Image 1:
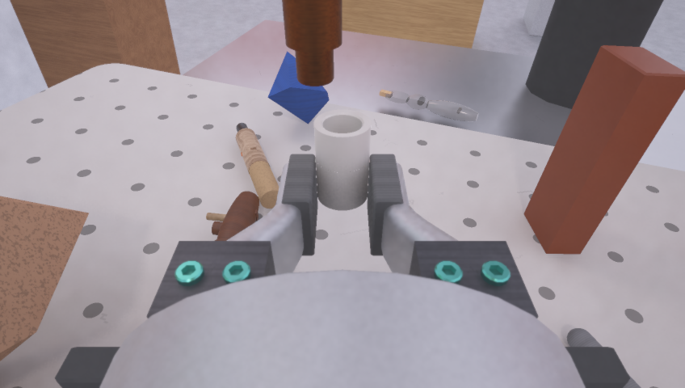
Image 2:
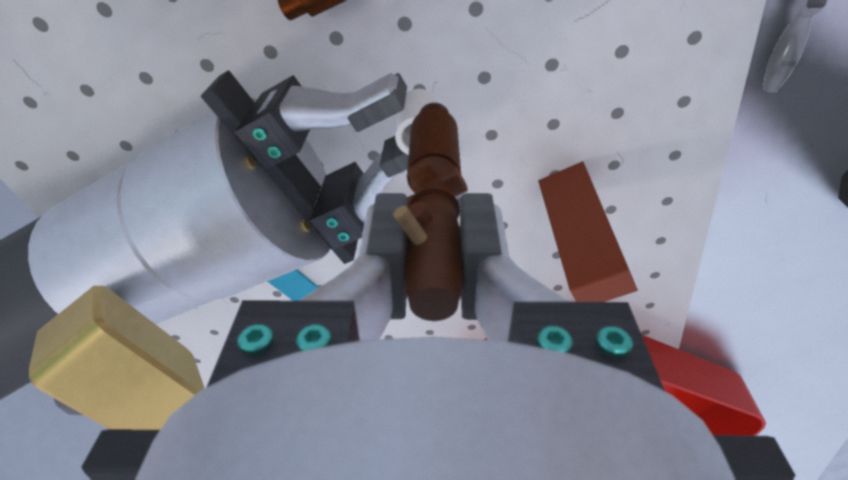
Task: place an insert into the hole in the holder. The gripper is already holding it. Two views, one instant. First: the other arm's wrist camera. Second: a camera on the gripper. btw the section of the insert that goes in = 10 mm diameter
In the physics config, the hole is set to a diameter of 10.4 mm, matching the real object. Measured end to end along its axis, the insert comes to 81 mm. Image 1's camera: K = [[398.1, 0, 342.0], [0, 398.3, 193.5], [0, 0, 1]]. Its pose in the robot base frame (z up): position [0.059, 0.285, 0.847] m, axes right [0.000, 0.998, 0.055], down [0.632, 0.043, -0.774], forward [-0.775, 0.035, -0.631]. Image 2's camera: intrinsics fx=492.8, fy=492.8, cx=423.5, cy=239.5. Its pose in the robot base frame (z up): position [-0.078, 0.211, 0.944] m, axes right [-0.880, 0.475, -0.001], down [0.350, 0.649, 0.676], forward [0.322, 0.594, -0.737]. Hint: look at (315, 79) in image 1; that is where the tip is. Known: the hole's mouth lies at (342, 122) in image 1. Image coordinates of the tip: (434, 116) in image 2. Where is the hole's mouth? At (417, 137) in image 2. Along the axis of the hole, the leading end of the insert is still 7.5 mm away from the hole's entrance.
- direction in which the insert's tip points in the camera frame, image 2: [0.02, -0.63, 0.77]
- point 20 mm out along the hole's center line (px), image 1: (342, 44)

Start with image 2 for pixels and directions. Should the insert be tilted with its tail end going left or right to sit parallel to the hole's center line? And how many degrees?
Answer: 0 degrees
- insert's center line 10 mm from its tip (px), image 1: (313, 41)
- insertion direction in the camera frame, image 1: [0.00, 0.78, 0.62]

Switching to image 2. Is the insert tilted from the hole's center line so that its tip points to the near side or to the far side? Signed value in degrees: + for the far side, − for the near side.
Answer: 0
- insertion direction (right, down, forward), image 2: [0.02, -0.63, 0.77]
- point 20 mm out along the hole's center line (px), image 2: (415, 167)
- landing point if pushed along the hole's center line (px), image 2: (434, 106)

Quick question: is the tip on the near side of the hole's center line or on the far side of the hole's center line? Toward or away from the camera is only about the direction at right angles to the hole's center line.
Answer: near side
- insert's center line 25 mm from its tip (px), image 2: (434, 156)
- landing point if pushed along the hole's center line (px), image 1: (316, 104)
